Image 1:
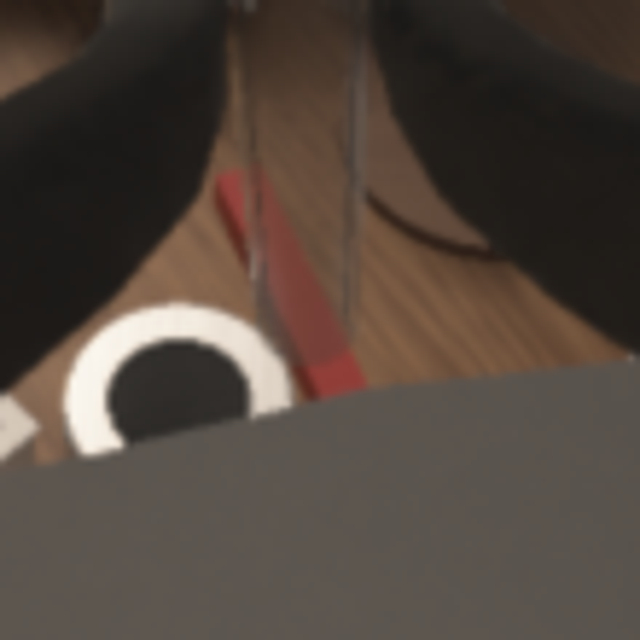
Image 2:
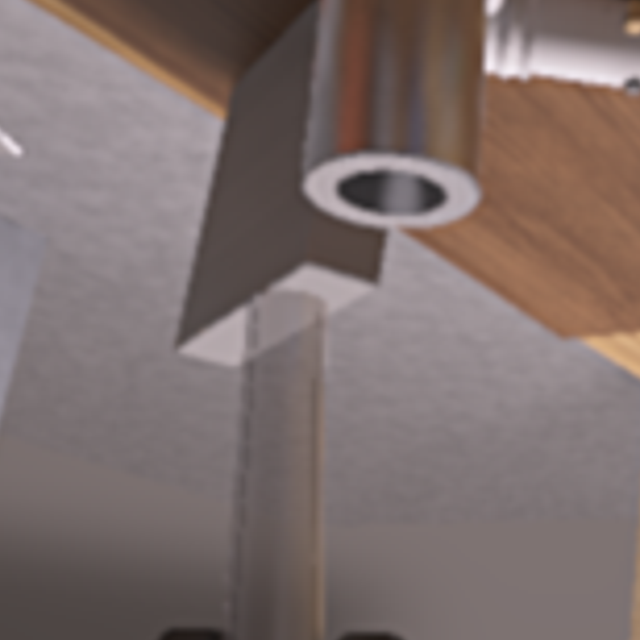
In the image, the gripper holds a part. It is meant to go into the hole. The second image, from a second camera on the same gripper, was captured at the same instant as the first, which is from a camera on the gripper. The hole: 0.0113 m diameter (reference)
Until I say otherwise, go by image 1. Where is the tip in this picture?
(307, 322)
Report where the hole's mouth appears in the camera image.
(178, 399)
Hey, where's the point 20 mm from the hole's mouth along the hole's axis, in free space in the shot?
(179, 259)
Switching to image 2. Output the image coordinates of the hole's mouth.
(391, 193)
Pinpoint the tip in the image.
(286, 303)
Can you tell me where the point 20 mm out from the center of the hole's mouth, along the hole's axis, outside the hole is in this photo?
(377, 385)
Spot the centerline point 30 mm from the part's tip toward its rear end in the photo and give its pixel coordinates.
(273, 623)
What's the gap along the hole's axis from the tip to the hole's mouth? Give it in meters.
0.012 m
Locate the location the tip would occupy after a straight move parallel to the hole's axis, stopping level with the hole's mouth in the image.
(298, 189)
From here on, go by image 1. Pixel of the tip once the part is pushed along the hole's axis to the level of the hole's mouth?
(299, 403)
